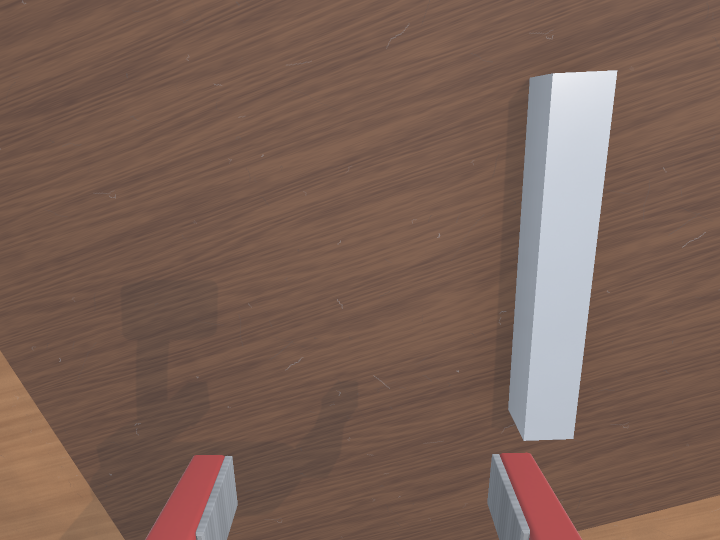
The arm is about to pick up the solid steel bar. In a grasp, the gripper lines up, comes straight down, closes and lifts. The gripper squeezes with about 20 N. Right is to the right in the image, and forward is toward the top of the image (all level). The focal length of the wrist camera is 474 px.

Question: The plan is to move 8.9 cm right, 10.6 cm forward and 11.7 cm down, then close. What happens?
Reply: It swings in the fingers, since they grip too far from its center of mass.

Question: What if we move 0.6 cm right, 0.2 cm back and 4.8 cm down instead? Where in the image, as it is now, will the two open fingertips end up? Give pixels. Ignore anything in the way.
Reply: [283, 387] and [469, 386]

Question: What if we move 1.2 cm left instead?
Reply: [191, 480] and [444, 478]
